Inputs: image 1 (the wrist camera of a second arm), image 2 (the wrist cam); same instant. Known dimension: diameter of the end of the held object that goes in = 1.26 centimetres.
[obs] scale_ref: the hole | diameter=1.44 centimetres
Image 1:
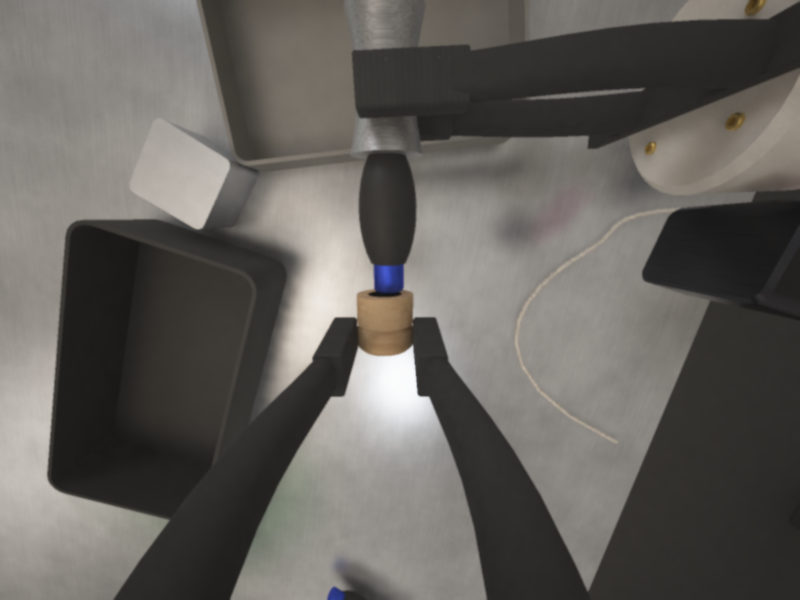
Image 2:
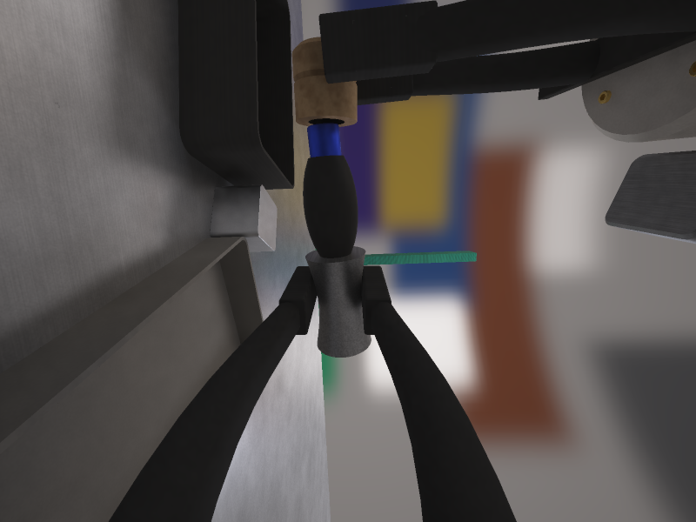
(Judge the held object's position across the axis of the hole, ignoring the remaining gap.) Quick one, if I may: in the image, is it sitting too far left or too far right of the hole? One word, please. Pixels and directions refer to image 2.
left

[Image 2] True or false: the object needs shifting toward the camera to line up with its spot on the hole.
False

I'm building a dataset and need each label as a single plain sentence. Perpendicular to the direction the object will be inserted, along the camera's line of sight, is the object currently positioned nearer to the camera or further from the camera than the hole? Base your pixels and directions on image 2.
It is positioned nearer to the camera.

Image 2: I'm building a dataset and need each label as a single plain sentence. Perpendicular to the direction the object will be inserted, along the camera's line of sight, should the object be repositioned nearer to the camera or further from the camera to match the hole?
It should be repositioned further from the camera.

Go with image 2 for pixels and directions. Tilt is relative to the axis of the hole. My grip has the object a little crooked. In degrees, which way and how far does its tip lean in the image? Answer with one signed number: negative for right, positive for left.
4°

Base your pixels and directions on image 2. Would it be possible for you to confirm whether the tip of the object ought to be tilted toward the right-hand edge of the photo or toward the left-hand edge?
It ought to be tilted toward the right-hand edge.

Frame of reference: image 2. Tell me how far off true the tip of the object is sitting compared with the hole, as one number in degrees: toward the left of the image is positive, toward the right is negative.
4°
